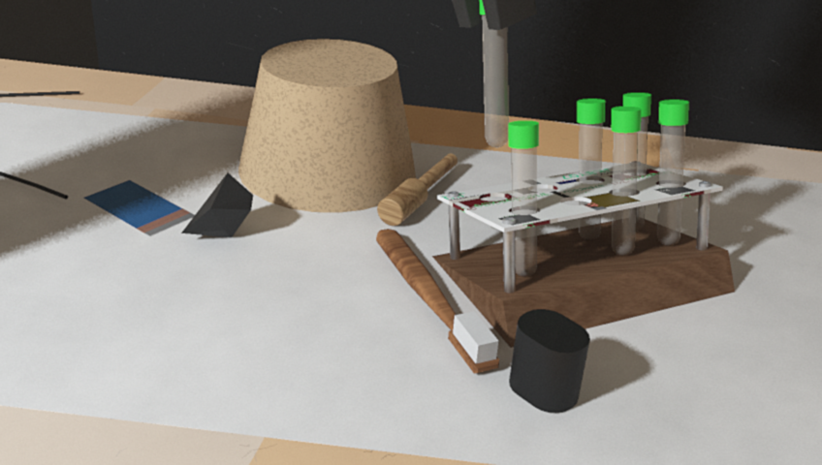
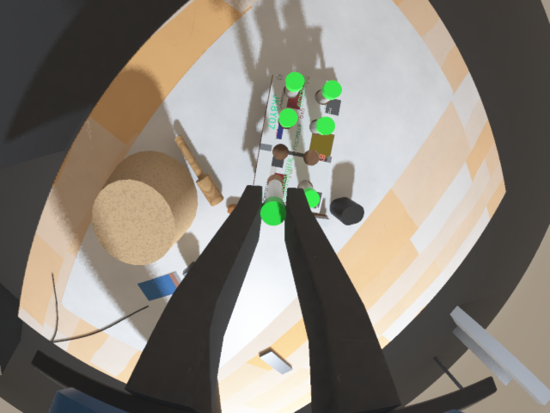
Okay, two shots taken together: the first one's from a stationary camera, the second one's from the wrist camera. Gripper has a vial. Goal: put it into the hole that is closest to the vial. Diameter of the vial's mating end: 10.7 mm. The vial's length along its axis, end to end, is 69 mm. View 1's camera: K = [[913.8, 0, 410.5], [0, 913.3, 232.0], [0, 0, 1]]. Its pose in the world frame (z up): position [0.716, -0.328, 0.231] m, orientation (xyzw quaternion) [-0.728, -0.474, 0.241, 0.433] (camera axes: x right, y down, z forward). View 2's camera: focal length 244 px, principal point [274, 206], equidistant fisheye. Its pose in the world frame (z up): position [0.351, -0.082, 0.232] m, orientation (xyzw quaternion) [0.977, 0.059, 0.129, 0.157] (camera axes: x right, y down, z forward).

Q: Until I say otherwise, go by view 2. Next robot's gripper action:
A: Shift the vial 2.3 mm down in the image. Then guide it straight in.
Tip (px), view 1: [497, 147]
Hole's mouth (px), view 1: [494, 196]
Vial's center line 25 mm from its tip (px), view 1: [496, 91]
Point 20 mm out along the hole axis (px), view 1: [493, 154]
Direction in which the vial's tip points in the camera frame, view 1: [0.05, 0.95, 0.30]
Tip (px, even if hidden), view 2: [275, 185]
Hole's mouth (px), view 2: [275, 182]
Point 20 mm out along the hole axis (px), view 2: [274, 187]
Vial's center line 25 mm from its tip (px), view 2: [274, 192]
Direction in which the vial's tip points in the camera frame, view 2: [0.01, -0.29, 0.96]
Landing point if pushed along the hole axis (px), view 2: [275, 179]
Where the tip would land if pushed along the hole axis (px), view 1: [498, 196]
